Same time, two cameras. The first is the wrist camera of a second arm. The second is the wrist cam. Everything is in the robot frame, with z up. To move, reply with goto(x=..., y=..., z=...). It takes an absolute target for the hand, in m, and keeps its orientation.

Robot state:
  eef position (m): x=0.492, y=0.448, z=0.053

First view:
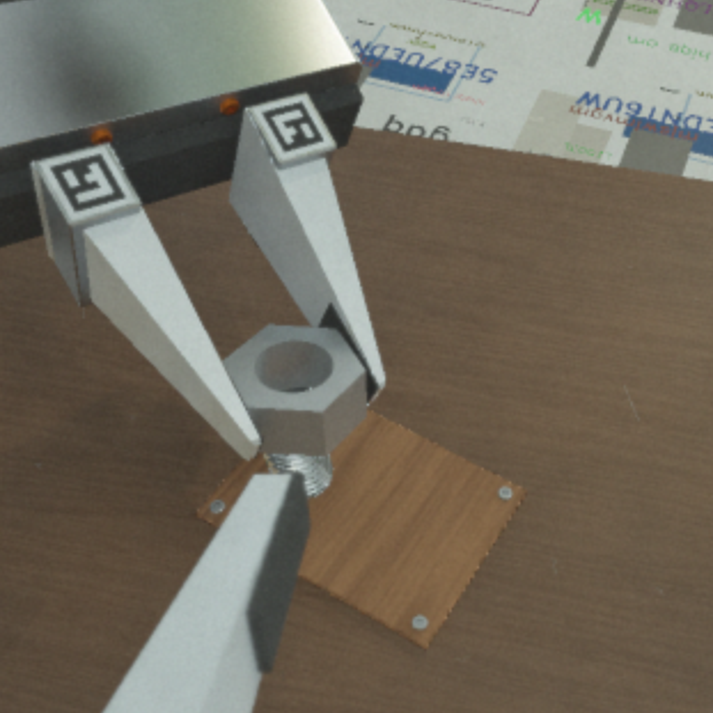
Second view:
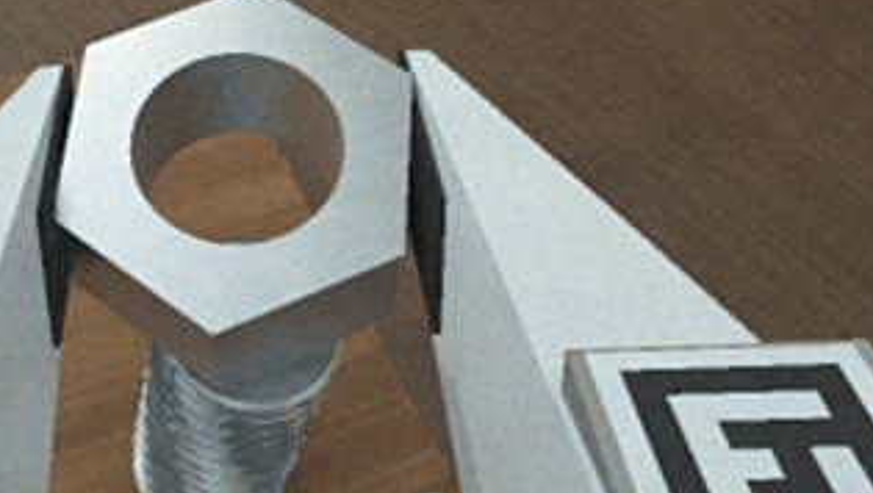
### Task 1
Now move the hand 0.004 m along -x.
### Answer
goto(x=0.488, y=0.448, z=0.053)
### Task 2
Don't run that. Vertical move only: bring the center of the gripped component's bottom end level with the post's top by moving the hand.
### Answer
goto(x=0.492, y=0.448, z=0.050)
